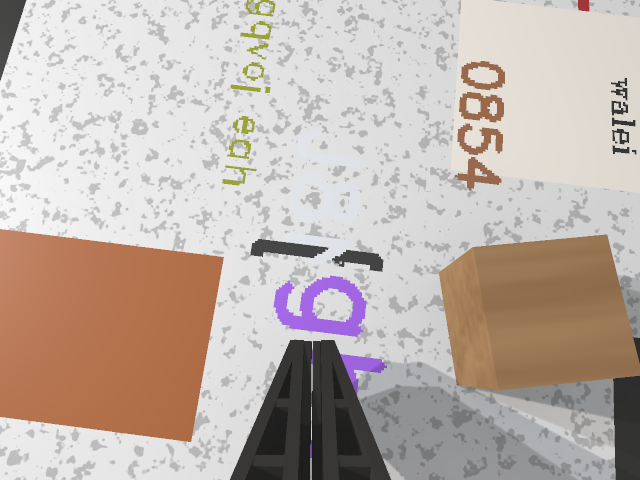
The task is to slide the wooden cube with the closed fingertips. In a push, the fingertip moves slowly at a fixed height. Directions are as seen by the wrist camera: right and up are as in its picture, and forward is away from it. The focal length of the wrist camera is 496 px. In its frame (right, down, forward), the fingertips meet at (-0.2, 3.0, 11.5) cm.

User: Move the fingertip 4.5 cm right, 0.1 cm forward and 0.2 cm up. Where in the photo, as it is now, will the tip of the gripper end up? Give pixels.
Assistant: (502, 360)

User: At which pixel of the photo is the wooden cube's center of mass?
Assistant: (525, 316)

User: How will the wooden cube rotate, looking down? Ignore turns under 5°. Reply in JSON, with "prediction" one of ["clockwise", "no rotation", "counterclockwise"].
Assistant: {"prediction": "counterclockwise"}
